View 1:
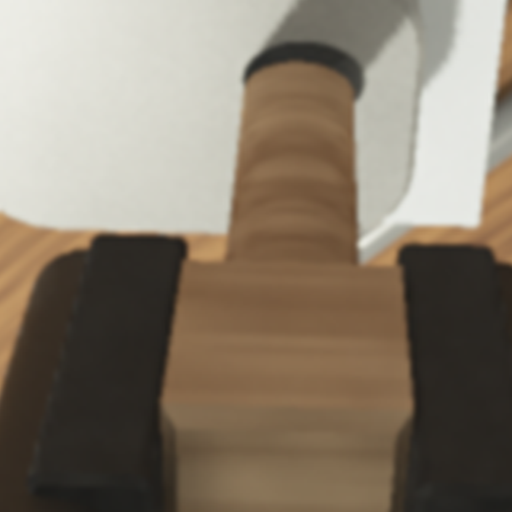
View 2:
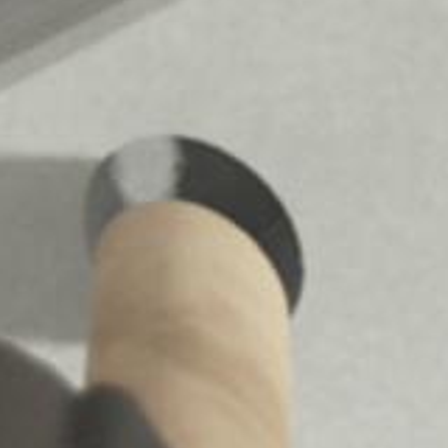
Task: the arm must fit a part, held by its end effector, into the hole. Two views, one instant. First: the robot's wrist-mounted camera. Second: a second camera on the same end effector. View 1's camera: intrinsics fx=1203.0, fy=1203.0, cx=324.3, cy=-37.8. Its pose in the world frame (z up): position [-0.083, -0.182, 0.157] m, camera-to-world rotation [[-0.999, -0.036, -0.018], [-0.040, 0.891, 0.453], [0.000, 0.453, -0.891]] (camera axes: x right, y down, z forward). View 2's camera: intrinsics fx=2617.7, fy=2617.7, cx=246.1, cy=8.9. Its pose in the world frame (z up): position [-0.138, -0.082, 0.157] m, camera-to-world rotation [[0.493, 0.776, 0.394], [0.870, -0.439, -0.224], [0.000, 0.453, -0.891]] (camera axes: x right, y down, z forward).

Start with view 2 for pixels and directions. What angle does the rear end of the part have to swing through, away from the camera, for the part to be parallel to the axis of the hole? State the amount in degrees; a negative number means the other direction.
0.0
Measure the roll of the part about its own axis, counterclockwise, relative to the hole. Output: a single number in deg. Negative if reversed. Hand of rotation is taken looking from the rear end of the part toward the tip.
0.0
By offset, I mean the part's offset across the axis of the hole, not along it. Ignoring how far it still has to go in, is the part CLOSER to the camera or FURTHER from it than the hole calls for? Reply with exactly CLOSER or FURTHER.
FURTHER
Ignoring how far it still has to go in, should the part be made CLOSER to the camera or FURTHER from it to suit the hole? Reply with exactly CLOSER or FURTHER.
CLOSER
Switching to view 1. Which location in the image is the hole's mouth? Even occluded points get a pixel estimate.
(304, 81)
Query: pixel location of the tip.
(298, 92)
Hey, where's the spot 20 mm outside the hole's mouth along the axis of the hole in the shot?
(300, 205)
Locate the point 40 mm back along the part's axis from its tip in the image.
(287, 407)
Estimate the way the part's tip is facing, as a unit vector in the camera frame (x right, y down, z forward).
[0.00, -0.45, 0.89]
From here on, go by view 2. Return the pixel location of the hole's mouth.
(194, 245)
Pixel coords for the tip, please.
(192, 289)
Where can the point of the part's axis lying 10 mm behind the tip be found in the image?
(187, 418)
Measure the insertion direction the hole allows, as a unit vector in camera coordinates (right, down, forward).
[0.00, -0.45, 0.89]
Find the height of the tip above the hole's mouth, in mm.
2.7 mm
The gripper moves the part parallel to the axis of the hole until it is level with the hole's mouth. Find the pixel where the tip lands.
(193, 256)
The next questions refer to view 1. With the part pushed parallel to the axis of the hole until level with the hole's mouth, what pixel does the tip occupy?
(299, 78)
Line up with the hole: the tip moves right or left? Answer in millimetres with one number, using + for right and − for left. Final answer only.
0.5
